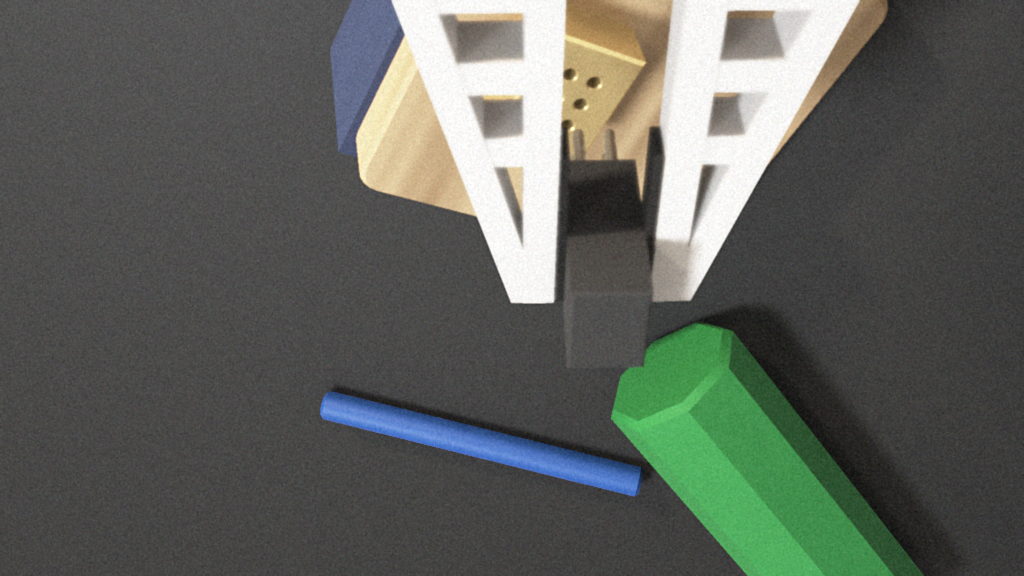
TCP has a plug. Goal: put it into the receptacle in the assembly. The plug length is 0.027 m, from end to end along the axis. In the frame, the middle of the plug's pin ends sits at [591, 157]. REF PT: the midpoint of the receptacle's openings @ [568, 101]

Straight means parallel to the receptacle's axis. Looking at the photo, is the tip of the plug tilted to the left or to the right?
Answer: To the right.

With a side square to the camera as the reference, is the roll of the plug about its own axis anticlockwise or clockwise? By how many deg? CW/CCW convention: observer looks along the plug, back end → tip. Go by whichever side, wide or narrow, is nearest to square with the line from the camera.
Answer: 7° clockwise

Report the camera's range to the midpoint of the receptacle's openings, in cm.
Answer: 14.4 cm

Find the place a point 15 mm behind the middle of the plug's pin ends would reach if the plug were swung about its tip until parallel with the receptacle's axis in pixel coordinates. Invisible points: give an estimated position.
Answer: [619, 247]

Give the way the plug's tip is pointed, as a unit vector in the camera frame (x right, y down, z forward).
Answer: [-0.02, -0.73, 0.68]

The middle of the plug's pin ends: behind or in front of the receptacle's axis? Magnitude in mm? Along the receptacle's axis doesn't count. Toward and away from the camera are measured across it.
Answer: 1 mm in front

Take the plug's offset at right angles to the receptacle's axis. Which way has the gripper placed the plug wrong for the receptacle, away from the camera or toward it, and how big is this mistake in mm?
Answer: Toward the camera, 1 mm.

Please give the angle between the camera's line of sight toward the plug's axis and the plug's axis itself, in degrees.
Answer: 40

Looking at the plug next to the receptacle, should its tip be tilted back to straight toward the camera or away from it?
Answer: Its tip should be tilted back toward the camera.

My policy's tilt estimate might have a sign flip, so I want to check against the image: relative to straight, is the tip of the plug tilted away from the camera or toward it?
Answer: The tip is tilted away from the camera.

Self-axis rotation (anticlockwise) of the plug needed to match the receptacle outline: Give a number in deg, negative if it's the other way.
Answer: -27

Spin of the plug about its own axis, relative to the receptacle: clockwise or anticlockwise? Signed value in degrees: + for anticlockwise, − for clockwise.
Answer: 27

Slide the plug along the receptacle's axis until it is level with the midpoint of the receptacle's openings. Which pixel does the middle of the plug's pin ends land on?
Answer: [572, 95]
